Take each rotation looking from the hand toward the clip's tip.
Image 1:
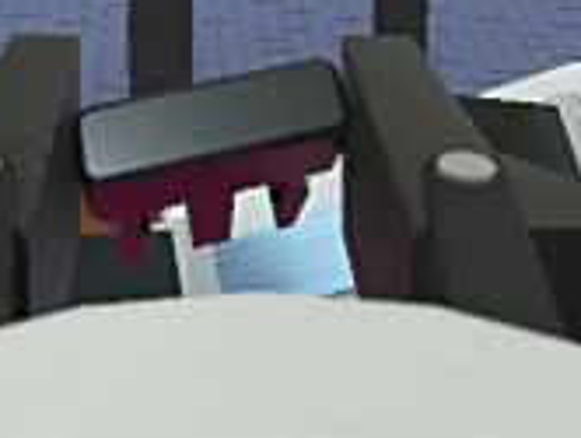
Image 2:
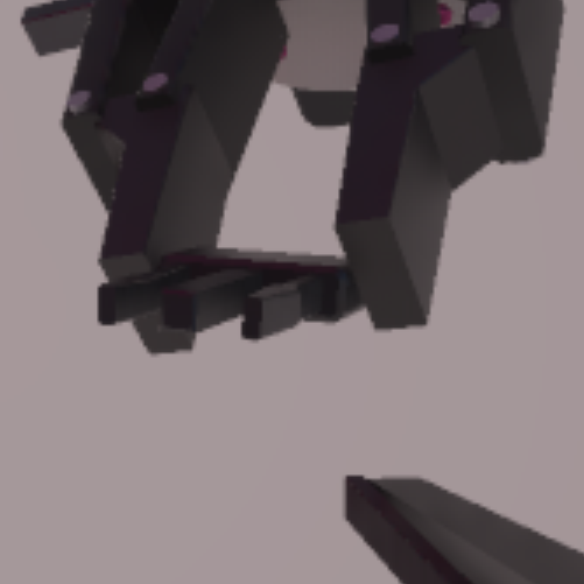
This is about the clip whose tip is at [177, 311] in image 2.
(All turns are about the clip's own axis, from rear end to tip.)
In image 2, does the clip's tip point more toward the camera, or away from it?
toward
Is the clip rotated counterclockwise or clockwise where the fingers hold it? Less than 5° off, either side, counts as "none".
counterclockwise
